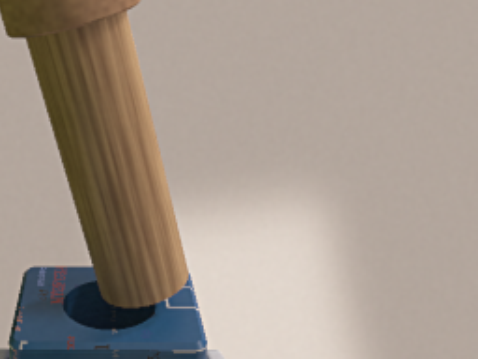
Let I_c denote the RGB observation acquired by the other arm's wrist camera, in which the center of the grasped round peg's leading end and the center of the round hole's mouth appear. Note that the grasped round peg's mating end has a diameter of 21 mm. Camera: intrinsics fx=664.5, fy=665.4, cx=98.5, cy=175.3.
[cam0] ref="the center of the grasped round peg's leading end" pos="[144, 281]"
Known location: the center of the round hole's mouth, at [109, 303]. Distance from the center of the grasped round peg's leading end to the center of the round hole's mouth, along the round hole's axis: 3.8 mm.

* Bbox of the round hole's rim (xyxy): [62, 280, 155, 329]
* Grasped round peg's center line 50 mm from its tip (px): [89, 75]
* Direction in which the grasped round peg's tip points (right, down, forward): [0.25, 0.90, 0.35]
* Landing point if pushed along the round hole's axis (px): [143, 295]
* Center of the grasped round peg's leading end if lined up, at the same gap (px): [109, 288]
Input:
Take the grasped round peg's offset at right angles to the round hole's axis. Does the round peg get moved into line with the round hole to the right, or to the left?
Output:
left
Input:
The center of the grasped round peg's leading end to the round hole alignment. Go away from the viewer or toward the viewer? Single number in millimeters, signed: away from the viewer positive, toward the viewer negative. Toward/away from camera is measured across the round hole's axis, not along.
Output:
-4
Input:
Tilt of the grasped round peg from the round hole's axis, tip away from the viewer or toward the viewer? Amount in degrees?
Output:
Away, 1 degree
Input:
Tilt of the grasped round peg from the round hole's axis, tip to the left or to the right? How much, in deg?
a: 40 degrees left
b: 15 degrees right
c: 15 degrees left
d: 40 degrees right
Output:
b
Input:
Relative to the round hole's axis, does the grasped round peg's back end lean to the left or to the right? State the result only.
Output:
Left
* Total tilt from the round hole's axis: 15 degrees
